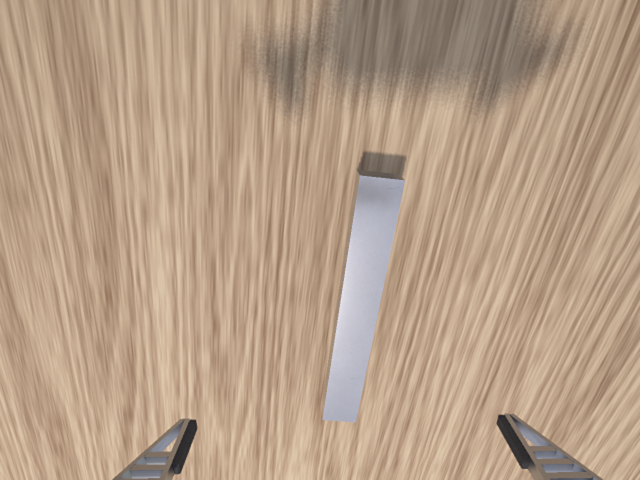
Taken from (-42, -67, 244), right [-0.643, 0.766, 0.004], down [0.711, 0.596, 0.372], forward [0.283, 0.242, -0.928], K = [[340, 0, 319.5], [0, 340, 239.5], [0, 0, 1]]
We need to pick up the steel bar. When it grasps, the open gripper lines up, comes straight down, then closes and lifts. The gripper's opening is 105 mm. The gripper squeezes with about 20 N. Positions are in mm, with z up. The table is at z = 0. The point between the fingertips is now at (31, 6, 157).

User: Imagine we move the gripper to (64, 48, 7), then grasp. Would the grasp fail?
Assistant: No

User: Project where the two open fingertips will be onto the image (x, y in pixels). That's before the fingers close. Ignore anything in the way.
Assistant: (279, 309) and (407, 307)

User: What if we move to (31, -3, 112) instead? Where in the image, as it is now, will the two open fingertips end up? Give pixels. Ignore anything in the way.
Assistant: (212, 329) and (436, 325)

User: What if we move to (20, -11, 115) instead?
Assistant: (209, 309) and (444, 305)

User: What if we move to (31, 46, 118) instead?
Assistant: (293, 389) and (508, 386)

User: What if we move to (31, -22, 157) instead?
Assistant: (124, 382) and (441, 378)
